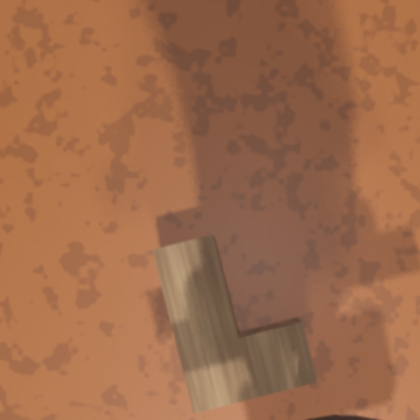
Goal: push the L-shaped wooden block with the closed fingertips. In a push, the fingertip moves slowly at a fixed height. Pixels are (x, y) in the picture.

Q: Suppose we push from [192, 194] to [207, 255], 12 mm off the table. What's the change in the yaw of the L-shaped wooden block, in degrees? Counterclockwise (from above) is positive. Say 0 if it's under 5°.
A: 0
